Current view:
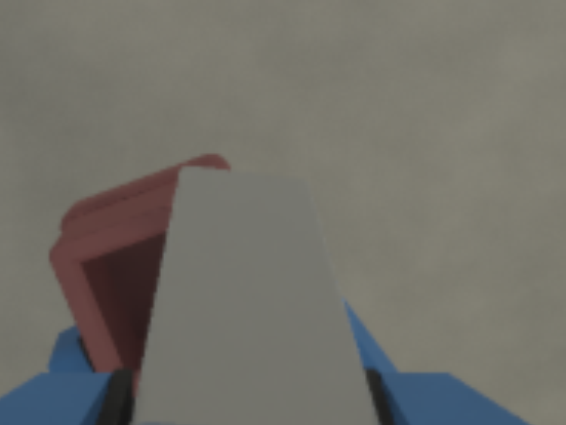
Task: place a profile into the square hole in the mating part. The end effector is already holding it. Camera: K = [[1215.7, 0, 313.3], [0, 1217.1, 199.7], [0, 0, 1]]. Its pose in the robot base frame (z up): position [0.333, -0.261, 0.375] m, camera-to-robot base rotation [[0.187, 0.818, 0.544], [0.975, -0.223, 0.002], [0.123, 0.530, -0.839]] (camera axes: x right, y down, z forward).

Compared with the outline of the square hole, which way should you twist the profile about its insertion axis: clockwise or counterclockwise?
Twist it counterclockwise.
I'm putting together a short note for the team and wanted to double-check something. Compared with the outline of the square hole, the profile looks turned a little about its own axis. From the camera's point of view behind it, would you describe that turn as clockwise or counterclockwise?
Clockwise
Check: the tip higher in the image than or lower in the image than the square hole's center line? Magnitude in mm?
13.6 mm higher
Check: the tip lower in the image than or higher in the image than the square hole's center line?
higher
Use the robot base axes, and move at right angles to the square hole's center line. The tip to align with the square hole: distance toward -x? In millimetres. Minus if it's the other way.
-9.7
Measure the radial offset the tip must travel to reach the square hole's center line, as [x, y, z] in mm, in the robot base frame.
[9.7, -15.7, 3.8]
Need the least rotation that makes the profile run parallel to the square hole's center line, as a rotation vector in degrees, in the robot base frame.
[1, -2, 0]
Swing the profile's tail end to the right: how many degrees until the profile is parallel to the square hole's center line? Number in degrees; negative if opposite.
-1.2
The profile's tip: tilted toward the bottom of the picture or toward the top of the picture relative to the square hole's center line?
up
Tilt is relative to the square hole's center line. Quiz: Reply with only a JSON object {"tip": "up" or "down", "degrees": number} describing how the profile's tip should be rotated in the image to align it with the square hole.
{"tip": "down", "degrees": 2.1}
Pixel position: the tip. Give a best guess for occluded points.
(238, 235)
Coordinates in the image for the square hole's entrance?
(160, 299)
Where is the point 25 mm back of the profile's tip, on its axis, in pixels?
(239, 283)
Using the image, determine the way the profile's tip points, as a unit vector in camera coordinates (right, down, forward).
[-0.07, -0.23, 0.97]
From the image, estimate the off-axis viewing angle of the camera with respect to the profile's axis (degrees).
15.0
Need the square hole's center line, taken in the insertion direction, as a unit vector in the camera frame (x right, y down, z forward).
[-0.05, -0.19, 0.98]
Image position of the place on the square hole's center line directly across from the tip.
(154, 321)
